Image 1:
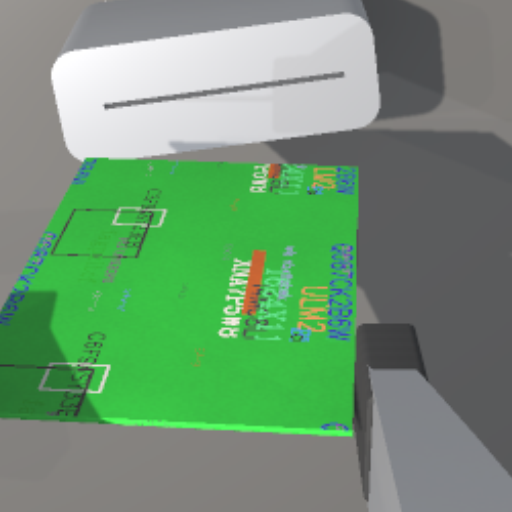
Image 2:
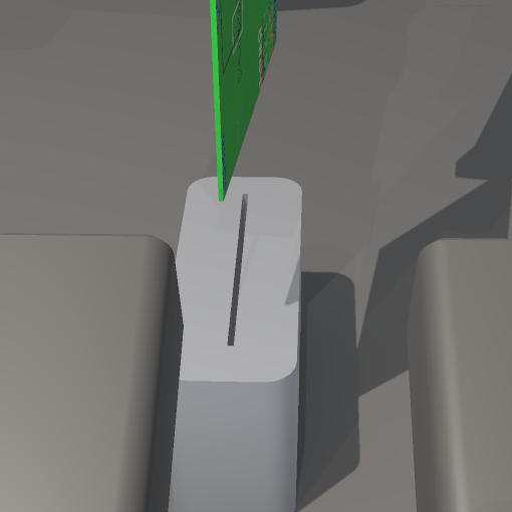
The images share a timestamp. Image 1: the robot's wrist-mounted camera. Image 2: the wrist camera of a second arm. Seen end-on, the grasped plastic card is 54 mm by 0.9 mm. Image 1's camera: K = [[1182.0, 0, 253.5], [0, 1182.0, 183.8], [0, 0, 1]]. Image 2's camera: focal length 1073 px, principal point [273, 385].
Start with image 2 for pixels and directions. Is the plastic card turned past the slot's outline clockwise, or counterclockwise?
clockwise
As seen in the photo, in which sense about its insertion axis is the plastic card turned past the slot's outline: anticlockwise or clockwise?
clockwise
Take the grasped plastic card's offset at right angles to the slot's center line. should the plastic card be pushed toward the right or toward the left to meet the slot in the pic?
toward the left
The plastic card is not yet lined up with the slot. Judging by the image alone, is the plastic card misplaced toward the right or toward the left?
Toward the right
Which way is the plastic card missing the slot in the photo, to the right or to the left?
It's missing it to the right.
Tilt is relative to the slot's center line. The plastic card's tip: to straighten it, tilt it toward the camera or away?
Toward, by 5°.
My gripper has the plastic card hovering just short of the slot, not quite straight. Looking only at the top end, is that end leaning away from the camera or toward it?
Toward the camera.
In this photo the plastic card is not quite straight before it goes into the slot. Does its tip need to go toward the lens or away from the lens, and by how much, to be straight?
Toward the lens, 5°
